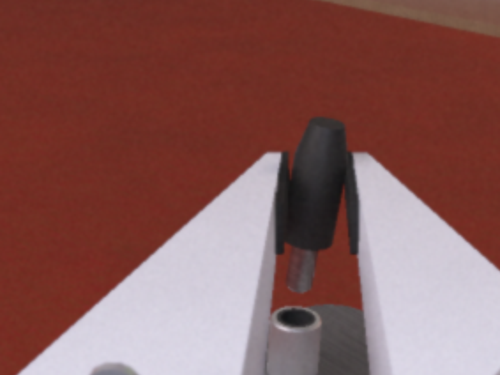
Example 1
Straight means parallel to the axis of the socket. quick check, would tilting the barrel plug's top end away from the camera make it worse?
no

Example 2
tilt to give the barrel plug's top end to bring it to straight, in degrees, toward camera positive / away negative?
-2.2°

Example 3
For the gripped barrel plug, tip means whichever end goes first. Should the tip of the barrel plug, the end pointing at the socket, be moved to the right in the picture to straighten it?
Yes
